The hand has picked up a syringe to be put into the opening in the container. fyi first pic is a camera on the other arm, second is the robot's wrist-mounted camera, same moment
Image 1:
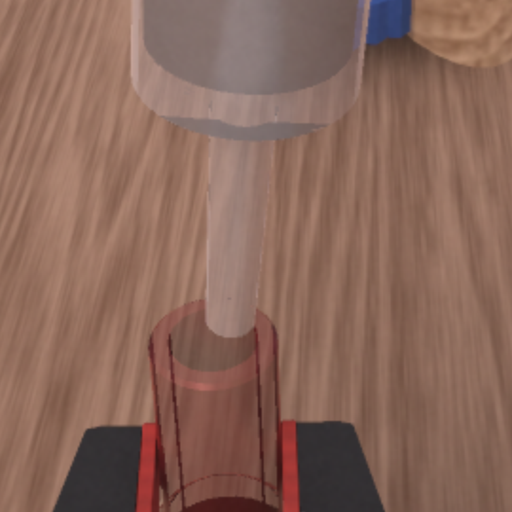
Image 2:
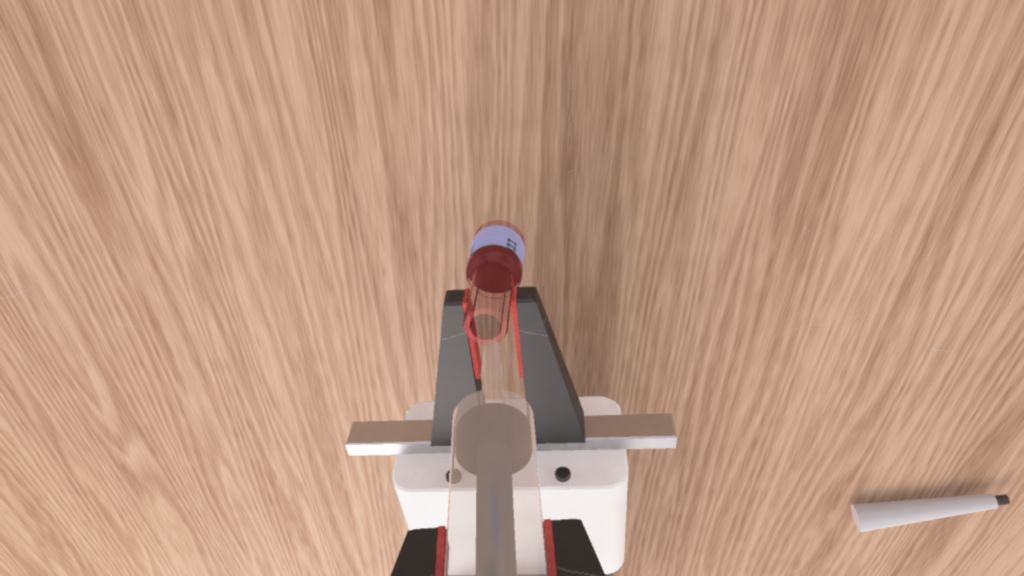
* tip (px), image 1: (230, 319)
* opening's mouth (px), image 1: (213, 339)
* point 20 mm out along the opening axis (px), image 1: (200, 149)
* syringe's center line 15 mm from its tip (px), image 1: (239, 176)
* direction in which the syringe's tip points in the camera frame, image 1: [-0.06, 0.88, 0.46]
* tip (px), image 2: (491, 347)
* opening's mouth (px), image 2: (485, 327)
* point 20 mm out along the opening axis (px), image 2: (477, 378)
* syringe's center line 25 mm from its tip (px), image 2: (493, 420)
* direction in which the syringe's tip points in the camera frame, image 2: [-0.04, -0.55, 0.84]
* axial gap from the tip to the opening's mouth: 0.005 m
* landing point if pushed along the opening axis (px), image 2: (493, 336)
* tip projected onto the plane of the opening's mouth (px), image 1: (232, 361)
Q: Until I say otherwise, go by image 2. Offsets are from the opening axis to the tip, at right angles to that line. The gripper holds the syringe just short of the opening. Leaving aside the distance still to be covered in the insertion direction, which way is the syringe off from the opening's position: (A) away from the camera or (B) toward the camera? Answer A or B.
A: A
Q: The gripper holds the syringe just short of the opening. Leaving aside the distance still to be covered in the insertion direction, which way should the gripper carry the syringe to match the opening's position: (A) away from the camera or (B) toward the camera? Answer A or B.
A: B
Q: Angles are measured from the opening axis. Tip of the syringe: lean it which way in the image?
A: Right
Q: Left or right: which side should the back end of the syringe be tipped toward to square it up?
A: Left
